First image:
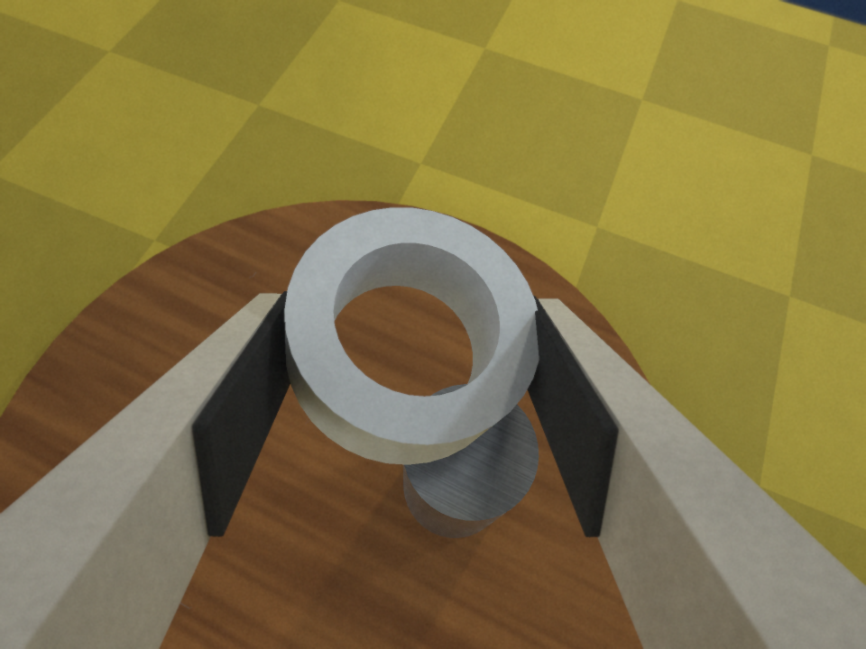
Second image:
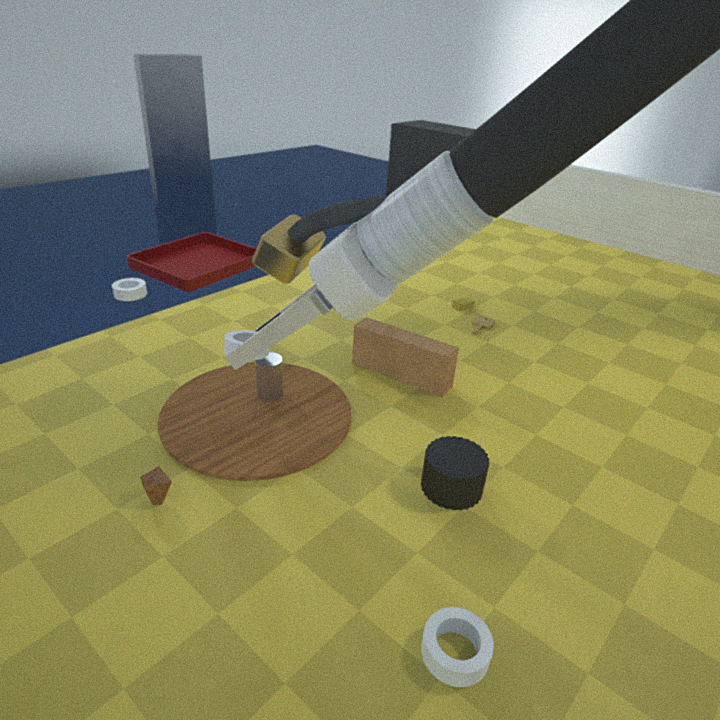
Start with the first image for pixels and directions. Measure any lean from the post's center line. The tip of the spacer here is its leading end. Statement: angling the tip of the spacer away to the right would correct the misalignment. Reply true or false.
true
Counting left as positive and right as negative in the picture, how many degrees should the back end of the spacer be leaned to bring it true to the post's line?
10°
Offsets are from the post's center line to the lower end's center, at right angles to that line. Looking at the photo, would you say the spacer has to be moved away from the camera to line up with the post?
No
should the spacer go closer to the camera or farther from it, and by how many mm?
closer to the camera, 11.1 mm
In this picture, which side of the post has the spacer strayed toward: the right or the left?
It has strayed toward the left.
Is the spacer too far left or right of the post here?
left
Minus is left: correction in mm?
13.3 mm
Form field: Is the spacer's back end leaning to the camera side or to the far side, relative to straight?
The back end leans 2° to the far side.
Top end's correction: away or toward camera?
toward
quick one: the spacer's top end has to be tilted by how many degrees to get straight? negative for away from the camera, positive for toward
+2°
